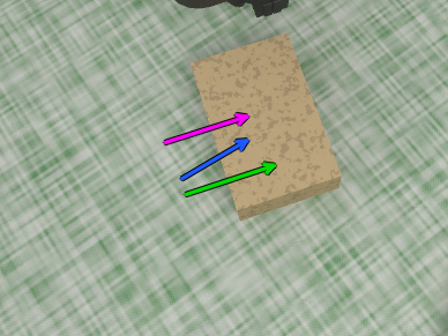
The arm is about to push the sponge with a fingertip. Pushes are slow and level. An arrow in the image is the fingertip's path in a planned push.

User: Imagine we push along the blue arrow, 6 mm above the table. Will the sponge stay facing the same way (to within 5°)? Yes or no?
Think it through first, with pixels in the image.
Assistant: The push goes from (182, 178) to (246, 140).
In the image, it goes mostly right.
The center of mass is at (264, 125).
The push's line passes through the center of mass.
Pushing right, through the center of mass, slides it with almost no turn.
Answer: Yes
